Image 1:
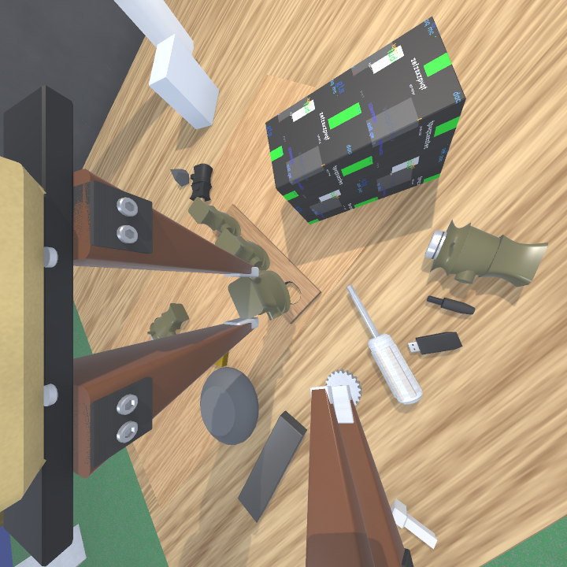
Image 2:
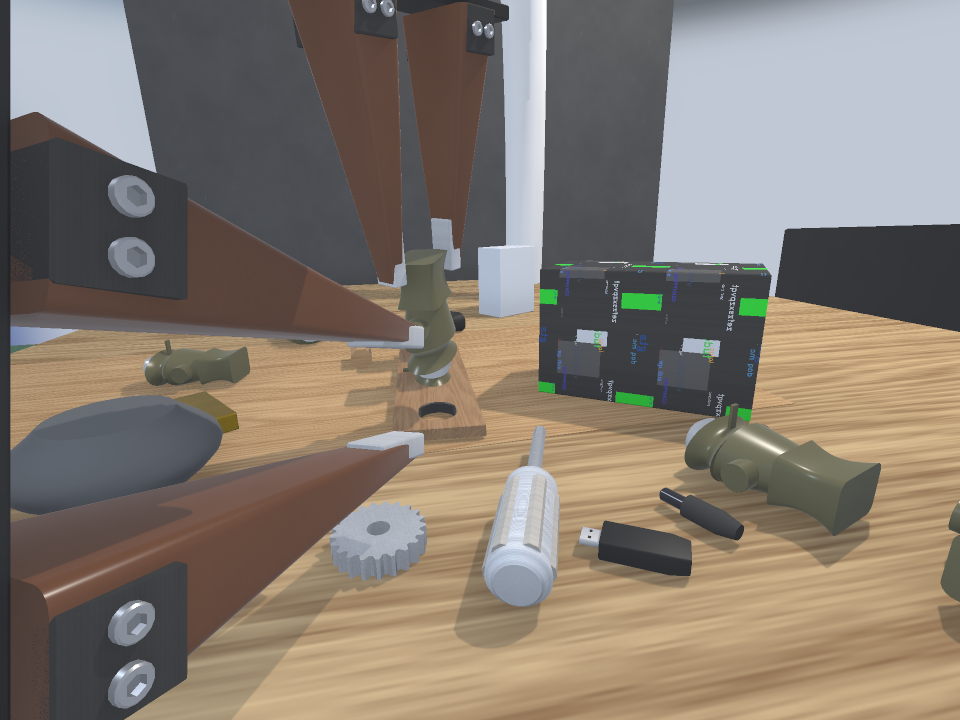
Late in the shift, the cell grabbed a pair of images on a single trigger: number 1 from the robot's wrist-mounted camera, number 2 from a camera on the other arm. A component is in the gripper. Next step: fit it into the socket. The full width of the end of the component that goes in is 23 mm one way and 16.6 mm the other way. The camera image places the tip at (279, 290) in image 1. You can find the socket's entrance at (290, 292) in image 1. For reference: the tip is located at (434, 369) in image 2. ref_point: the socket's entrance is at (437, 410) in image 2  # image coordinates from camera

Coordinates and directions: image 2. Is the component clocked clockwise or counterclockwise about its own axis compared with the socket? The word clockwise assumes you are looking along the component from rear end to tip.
clockwise
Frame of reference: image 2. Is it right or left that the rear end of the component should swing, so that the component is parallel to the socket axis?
right
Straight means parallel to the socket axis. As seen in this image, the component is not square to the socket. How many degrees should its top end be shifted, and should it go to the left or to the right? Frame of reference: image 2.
4 degrees, to the right
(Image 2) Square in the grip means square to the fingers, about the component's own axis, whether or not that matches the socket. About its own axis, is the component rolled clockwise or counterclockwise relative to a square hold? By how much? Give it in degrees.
counterclockwise, 26 degrees
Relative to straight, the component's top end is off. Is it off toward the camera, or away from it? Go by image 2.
toward
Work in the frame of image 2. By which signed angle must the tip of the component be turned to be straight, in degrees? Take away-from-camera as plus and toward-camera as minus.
-10°
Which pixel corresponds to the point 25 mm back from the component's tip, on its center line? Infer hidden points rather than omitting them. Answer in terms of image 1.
(268, 293)
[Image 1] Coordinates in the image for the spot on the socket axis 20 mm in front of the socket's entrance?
(281, 291)
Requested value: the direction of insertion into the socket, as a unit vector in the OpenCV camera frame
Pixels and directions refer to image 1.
[0.45, 0.12, 0.88]
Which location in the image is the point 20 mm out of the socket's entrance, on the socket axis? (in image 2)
(435, 377)
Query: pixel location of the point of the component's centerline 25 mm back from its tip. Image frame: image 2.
(429, 326)
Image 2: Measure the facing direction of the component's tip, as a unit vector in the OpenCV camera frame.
[0.08, 0.89, 0.44]
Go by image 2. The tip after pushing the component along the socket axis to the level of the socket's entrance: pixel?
(436, 410)
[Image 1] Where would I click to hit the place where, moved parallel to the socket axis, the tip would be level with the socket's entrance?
(290, 292)
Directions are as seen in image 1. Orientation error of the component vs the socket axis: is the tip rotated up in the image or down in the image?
up
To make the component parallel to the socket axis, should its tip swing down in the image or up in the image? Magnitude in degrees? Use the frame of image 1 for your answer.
down, 9 degrees
